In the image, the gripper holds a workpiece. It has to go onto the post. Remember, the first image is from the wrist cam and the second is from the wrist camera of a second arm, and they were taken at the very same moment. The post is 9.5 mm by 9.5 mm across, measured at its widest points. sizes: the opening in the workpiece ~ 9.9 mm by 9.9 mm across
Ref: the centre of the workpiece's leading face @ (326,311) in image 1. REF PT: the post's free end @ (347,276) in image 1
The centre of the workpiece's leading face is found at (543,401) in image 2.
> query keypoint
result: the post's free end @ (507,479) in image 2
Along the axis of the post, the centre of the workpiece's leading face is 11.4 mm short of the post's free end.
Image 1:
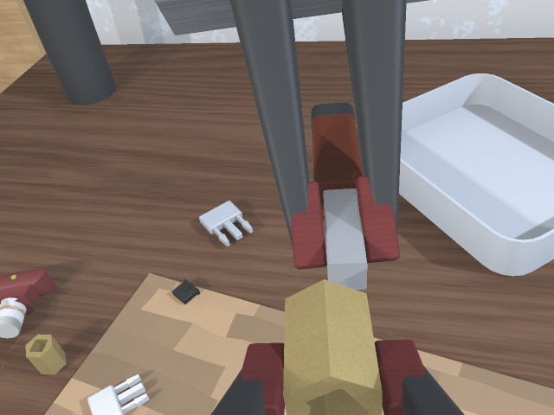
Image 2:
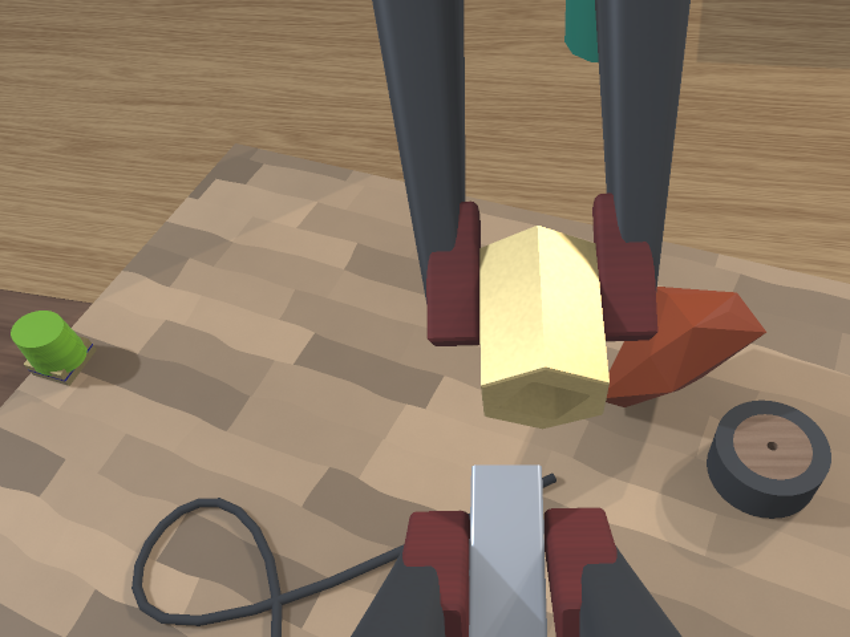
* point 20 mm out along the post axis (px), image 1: (354,346)
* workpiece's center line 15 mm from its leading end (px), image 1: (330,367)
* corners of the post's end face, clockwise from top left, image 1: (327,264), (367,262), (366,289), (328,290)
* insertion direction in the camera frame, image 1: [0.04, -0.64, 0.77]
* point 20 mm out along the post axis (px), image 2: (506,357)
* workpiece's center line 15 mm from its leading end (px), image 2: (539,314)
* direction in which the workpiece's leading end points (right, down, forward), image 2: [-0.04, 0.86, -0.51]
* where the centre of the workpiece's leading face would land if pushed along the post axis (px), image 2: (546,475)
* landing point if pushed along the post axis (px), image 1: (325,274)

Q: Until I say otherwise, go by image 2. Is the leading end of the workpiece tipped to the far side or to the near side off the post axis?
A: far side

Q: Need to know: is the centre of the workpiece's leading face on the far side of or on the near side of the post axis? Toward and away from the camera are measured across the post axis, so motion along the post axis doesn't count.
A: near side

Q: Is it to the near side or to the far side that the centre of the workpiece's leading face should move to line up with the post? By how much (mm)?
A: far side, 1.4 mm

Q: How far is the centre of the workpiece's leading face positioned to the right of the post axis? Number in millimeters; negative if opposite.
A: 5.4

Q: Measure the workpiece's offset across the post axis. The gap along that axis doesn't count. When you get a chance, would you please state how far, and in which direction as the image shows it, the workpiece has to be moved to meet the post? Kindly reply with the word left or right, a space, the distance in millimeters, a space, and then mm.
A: left 5.4 mm

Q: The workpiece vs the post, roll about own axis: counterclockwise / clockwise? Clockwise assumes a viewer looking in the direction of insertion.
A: counterclockwise
